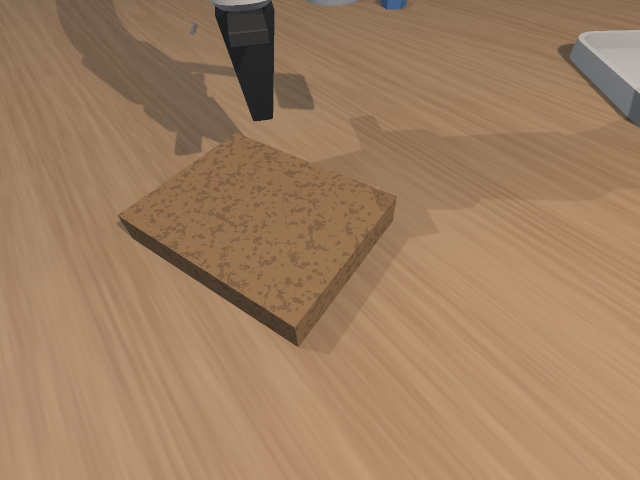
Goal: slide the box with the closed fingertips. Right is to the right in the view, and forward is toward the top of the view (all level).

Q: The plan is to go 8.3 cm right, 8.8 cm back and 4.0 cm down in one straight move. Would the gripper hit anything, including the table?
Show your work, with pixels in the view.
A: Path of the gripper's tip: [263, 118] to [391, 249]
Height above the table: 4.2 cm to 0.2 cm
After 6.4 cm, a finger hits the box at [331, 179].
Answer: Yes.
